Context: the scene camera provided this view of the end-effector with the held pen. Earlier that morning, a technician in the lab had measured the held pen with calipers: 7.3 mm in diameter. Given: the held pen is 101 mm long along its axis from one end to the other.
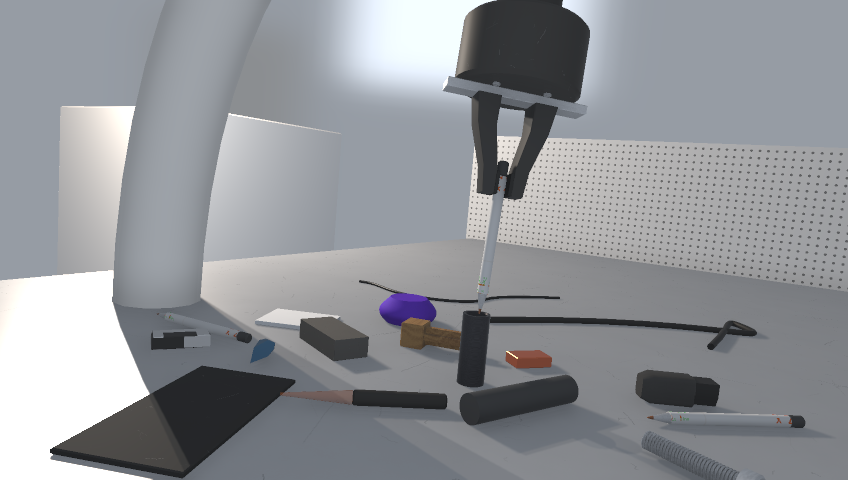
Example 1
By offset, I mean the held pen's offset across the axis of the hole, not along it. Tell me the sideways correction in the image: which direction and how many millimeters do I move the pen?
Left, 2 mm
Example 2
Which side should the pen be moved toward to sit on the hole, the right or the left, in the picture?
left
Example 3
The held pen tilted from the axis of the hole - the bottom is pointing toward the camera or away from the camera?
Toward
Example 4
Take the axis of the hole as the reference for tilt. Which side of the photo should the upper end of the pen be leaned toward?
The left.
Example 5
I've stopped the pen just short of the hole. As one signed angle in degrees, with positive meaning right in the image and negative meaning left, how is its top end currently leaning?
4°
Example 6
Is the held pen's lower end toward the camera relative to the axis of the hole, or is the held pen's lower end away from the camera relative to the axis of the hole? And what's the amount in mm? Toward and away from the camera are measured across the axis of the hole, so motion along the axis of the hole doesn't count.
Hard to tell from this view: somewhere between 3 mm toward and 10 mm away. A closer look or another angle would help.
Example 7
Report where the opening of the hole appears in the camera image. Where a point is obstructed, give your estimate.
(476, 313)
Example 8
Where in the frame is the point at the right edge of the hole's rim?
(487, 314)
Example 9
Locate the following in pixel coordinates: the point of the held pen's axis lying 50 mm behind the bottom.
(491, 238)
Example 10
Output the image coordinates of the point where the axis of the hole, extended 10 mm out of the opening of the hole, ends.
(478, 298)
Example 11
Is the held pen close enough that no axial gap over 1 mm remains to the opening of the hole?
Yes
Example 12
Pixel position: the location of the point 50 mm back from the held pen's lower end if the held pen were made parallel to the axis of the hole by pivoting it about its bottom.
(486, 237)
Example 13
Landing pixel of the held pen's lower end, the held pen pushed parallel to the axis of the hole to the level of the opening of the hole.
(479, 314)
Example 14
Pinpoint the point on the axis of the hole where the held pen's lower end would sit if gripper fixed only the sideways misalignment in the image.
(476, 313)
